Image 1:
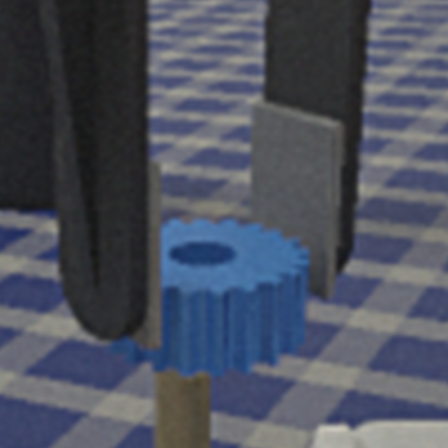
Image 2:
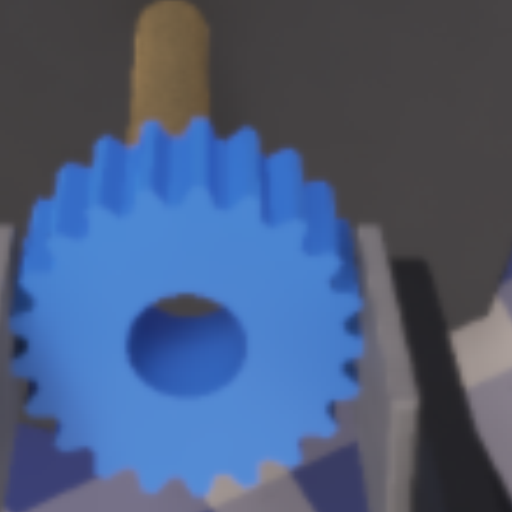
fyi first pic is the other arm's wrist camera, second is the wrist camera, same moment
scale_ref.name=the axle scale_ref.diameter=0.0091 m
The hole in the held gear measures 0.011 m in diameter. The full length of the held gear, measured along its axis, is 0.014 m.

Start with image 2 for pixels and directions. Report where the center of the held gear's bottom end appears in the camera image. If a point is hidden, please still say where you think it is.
(188, 268)
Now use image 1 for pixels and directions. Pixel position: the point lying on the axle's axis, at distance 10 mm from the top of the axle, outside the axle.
(183, 311)
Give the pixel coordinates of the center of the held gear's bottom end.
(201, 332)
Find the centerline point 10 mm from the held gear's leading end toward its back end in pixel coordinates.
(202, 275)
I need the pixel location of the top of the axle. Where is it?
(182, 368)
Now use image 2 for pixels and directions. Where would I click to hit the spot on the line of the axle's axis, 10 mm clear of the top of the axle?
(166, 268)
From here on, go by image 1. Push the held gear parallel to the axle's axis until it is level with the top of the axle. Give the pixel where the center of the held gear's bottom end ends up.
(201, 369)
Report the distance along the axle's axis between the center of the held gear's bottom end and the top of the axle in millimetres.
6 mm
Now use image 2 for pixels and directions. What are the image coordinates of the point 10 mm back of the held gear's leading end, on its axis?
(187, 324)
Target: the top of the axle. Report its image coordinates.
(167, 218)
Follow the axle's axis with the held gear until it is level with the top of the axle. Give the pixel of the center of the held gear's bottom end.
(188, 236)
